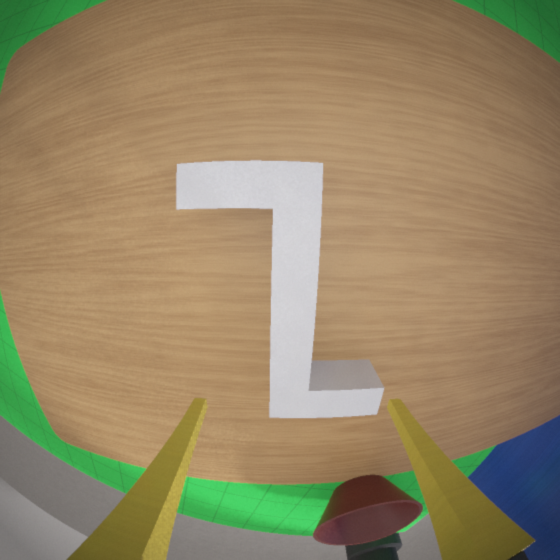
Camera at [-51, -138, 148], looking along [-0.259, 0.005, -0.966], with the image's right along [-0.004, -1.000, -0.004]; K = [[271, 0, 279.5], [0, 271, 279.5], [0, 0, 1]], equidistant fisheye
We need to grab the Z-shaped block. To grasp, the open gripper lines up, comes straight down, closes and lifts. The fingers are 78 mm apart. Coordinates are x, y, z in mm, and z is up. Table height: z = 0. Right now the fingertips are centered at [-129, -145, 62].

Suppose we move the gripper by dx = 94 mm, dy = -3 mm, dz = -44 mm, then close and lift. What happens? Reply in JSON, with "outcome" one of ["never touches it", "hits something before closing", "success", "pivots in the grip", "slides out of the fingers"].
{"outcome": "hits something before closing"}

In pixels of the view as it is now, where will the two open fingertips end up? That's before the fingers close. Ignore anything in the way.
[221, 174] and [380, 181]

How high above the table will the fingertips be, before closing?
18 mm

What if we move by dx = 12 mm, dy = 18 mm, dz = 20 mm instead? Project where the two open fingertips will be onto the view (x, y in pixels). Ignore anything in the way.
[143, 406] and [365, 418]

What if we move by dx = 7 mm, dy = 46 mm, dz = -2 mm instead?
[113, 376] and [282, 394]

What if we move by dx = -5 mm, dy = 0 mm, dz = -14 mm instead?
[214, 391] and [377, 393]

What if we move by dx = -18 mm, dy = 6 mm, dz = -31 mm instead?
[213, 390] and [353, 393]
